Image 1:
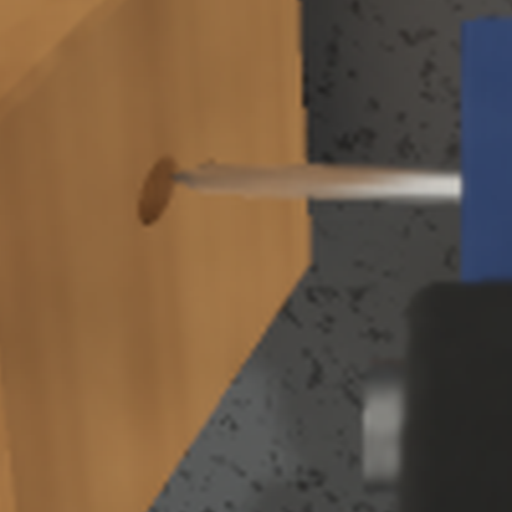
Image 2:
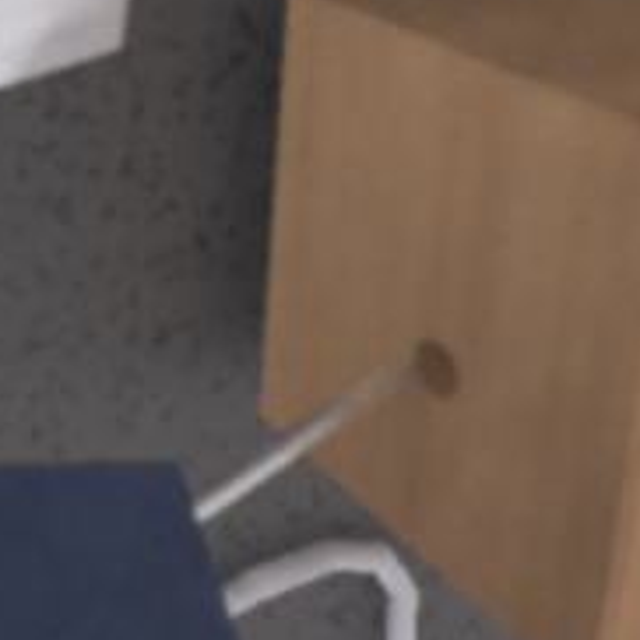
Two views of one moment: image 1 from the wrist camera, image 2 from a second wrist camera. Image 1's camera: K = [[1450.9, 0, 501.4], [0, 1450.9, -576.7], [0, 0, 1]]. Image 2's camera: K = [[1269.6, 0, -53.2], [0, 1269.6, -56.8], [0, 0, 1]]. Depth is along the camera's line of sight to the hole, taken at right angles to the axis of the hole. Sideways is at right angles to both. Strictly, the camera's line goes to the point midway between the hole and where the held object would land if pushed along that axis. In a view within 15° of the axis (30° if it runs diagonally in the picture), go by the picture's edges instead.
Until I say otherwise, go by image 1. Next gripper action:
Tilt the held nail's rear end 11° down in the image and 13° away from the camera, pivoting on its leading end. Shift the held nail 1.2 mm down in the image and 1.4 mm toward the camera. Then slide it straight in.
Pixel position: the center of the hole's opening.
[158, 189]
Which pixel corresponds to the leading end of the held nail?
[173, 177]
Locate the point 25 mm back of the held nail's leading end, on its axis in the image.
[434, 185]
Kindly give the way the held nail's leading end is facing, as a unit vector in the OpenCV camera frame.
[-0.88, 0.20, 0.43]
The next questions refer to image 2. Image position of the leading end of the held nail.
[419, 356]
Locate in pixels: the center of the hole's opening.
[435, 368]
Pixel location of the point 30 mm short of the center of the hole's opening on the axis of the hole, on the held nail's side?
[152, 463]
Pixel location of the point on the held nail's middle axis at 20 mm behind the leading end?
[243, 474]
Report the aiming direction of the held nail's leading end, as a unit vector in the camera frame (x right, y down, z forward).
[0.86, -0.40, 0.31]
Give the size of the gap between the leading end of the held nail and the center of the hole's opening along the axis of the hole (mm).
0.2 mm
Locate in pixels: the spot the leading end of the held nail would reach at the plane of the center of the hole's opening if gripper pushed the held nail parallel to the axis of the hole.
[420, 355]
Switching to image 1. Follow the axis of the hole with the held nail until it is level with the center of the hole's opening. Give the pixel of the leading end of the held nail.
[171, 176]
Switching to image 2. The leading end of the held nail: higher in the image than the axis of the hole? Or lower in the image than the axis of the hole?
Higher
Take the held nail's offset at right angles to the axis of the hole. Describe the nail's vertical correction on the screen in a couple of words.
Move it down
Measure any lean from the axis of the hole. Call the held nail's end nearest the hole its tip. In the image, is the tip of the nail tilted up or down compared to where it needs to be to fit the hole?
up
